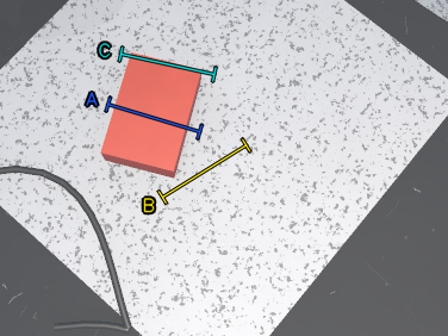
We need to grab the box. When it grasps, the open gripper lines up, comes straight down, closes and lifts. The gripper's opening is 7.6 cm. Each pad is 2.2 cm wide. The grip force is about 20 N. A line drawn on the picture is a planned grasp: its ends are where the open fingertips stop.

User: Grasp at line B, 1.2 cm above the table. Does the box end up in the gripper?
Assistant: No
